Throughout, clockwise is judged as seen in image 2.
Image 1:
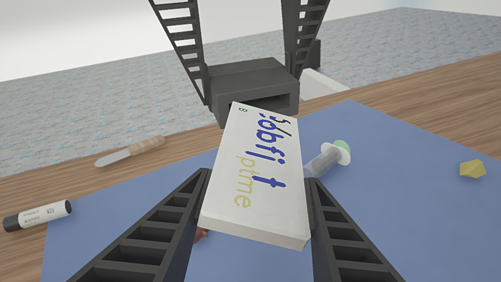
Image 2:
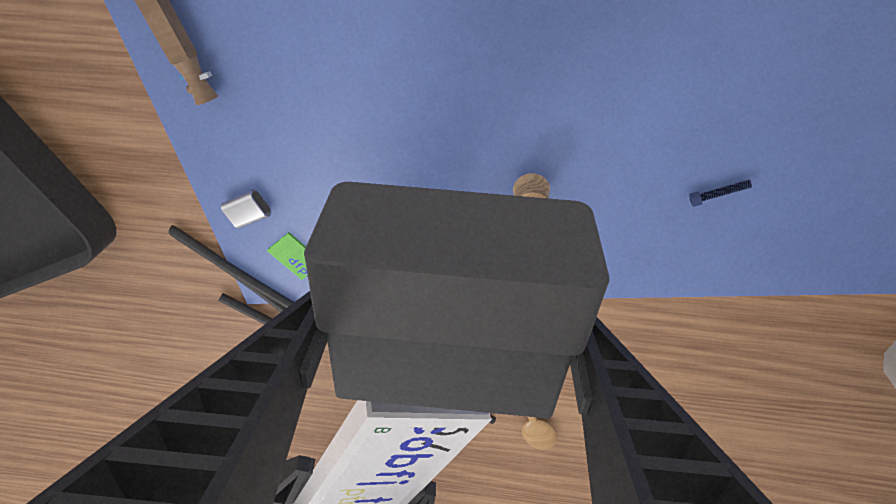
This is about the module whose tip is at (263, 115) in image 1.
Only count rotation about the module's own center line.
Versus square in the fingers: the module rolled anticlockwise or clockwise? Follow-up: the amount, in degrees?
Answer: 12° anticlockwise
